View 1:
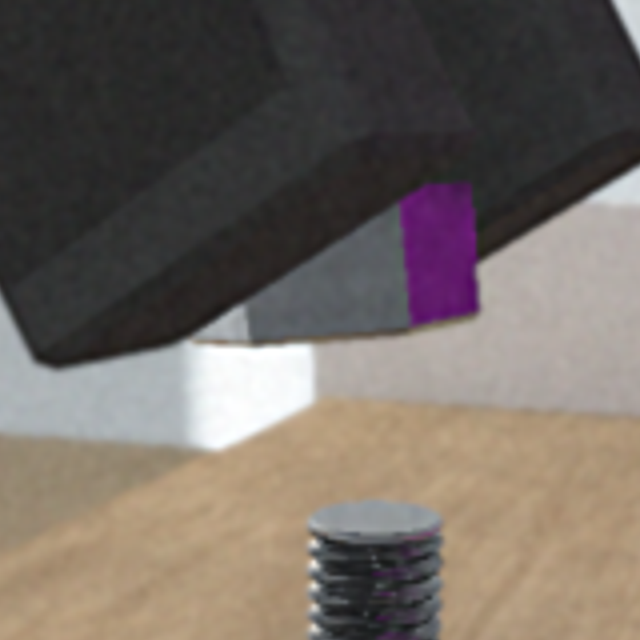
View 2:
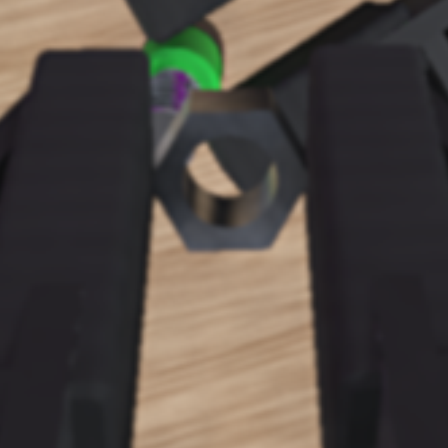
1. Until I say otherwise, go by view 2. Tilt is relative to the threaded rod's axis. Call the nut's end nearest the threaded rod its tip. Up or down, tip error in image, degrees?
Up 7°
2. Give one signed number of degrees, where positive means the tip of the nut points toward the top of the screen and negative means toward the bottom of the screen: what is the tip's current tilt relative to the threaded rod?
7
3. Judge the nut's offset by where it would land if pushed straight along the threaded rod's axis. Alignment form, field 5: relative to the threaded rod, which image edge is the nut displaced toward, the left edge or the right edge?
Right edge
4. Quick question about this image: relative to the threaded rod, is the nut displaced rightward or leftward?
It's displaced rightward.
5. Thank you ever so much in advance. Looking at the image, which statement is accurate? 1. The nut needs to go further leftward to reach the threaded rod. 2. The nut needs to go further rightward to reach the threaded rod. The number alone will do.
1
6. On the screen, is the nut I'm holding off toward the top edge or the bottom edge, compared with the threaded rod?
top
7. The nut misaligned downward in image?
No
